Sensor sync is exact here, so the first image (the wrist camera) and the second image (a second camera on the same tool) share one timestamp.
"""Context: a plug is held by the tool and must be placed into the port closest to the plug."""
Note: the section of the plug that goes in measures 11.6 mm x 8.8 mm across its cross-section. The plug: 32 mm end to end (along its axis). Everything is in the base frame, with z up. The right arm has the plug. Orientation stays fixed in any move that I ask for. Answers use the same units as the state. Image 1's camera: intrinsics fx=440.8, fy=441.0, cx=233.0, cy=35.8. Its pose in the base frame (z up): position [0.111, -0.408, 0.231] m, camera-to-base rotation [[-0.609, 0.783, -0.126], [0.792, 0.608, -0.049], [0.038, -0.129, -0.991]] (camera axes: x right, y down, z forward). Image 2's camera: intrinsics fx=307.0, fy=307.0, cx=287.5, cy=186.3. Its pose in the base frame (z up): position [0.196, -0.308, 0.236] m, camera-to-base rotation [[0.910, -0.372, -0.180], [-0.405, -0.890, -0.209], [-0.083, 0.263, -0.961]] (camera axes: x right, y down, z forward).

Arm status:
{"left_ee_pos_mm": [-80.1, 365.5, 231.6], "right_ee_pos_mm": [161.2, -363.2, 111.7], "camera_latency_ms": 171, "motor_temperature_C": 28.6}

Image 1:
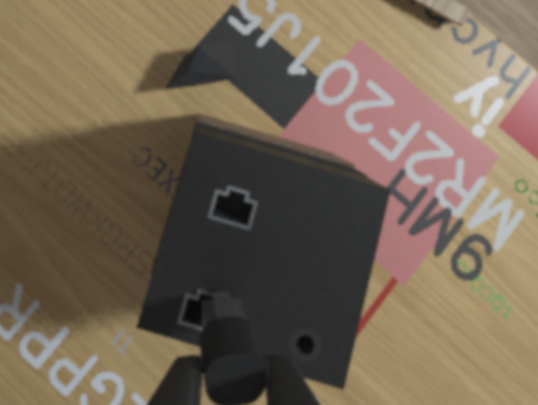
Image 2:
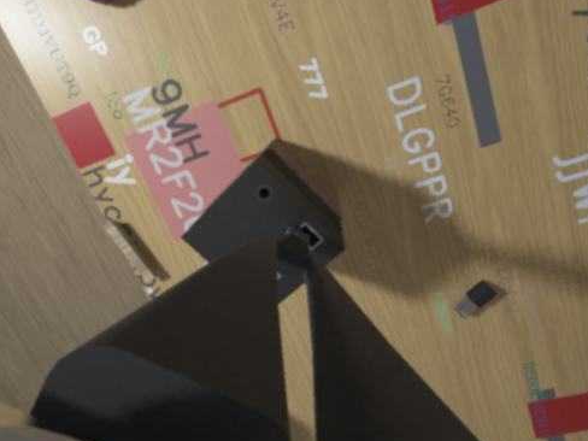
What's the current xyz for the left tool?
[-80.1, 365.5, 231.6]

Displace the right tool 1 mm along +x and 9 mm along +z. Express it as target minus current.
[1.0, 0.0, 9.0]
